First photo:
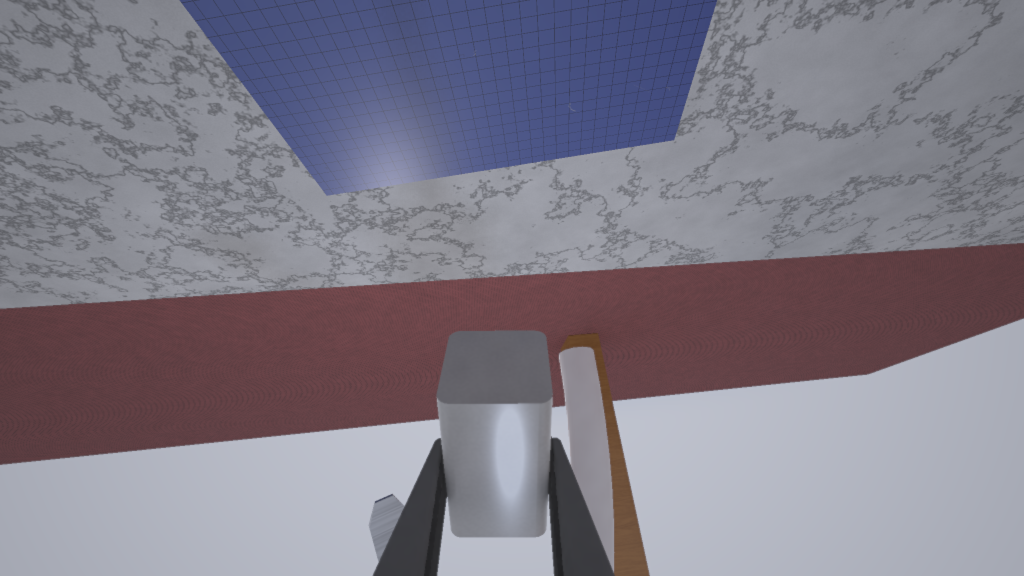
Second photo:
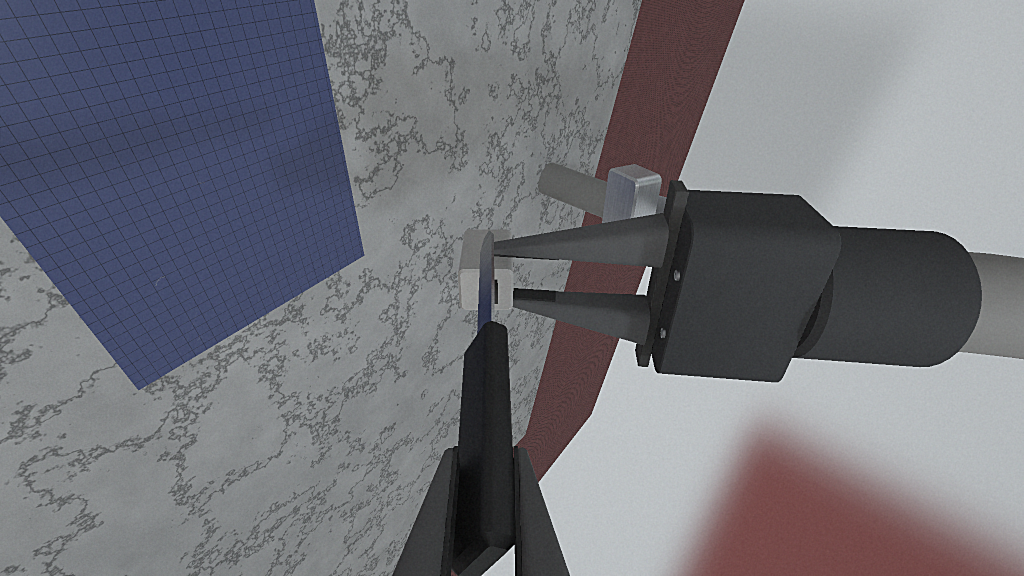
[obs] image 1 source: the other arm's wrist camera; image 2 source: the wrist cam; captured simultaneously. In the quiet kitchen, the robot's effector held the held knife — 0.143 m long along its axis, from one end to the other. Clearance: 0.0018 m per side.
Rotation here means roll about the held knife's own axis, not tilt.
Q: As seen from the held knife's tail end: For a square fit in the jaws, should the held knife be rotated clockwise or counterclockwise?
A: Counterclockwise
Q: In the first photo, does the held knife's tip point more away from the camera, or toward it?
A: Toward
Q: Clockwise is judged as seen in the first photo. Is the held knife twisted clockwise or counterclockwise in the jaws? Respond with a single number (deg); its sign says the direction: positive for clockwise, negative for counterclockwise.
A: -28.8
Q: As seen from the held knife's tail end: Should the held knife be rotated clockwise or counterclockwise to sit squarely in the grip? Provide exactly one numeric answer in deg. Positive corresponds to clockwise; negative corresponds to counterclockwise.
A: -28.8
